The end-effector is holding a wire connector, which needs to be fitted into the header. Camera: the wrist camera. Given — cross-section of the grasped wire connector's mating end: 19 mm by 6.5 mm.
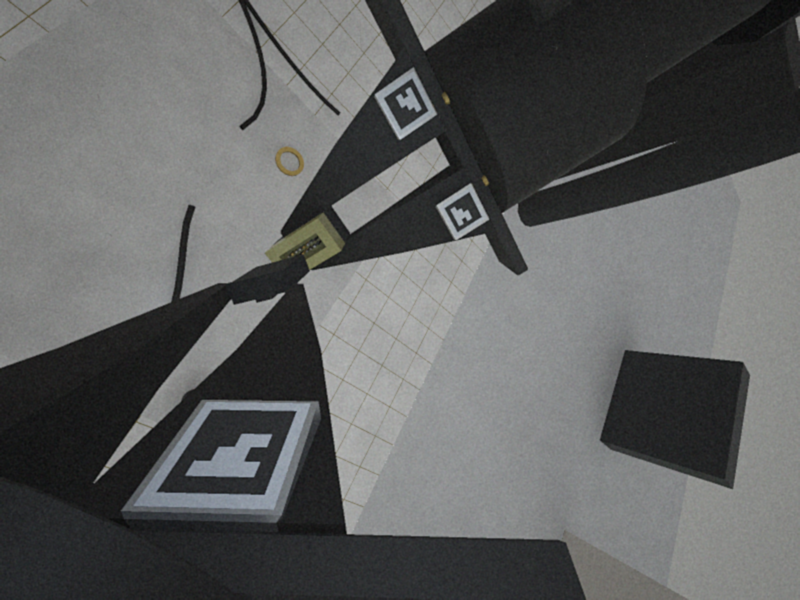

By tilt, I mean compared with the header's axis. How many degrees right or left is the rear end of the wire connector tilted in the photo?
4° left.
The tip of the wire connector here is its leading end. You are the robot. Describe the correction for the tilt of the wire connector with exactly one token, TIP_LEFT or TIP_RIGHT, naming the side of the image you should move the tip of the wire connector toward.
TIP_LEFT
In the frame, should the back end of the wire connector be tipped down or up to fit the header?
down
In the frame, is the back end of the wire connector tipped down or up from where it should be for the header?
up
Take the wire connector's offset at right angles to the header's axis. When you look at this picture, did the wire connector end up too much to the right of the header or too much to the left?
left
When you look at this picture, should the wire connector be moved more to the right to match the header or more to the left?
right
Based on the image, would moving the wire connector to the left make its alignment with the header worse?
Yes
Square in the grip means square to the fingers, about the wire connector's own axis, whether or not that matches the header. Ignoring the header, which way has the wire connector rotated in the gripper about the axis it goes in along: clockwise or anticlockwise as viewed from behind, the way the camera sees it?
anticlockwise
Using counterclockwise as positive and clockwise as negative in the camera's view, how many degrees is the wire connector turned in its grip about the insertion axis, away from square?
+15°
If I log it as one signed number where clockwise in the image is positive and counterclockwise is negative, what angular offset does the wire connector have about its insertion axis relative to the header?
15°
